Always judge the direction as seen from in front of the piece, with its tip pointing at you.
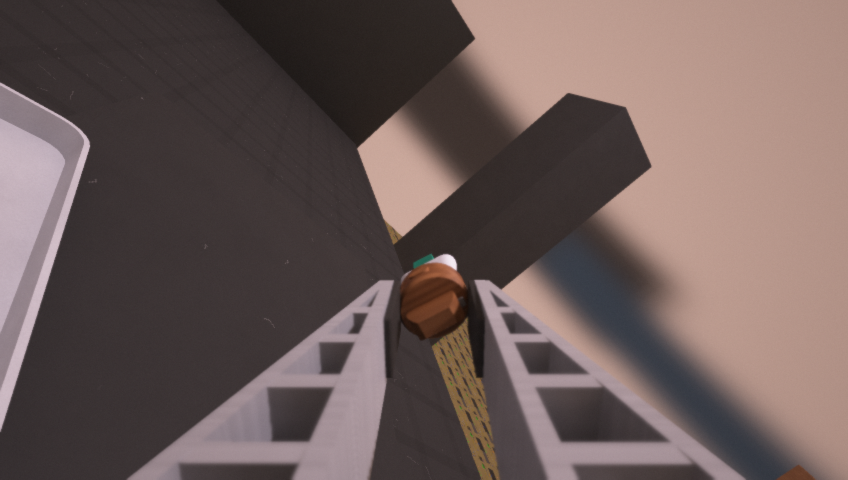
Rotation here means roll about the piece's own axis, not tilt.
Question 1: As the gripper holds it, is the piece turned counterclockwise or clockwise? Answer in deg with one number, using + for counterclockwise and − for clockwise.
-27

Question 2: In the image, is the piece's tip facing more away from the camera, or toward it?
away
